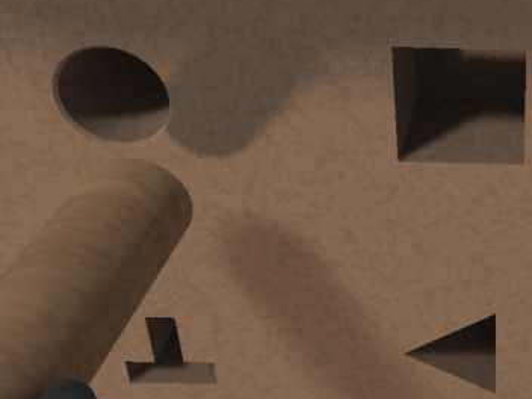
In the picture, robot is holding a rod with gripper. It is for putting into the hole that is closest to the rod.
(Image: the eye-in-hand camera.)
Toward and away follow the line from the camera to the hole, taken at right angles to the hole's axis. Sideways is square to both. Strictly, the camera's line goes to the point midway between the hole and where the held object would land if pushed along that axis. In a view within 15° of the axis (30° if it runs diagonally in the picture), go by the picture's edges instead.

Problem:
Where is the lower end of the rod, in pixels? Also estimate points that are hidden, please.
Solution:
(143, 195)
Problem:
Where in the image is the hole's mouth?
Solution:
(112, 97)
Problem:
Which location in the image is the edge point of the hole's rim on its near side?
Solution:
(141, 62)
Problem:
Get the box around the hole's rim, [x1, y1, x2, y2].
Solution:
[56, 49, 168, 143]
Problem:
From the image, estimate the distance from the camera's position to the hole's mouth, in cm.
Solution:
12.4 cm
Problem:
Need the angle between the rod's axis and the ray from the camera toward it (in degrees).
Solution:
40 deg
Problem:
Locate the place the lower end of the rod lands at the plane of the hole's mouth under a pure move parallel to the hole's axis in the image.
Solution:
(179, 148)
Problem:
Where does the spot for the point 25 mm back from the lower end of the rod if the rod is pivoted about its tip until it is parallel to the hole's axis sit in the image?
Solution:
(28, 350)
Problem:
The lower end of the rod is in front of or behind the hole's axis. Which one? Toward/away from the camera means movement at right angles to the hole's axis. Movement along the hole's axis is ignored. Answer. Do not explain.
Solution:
Behind
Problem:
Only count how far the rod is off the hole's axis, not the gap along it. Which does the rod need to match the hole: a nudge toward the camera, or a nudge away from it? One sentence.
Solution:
It needs a nudge toward the camera.
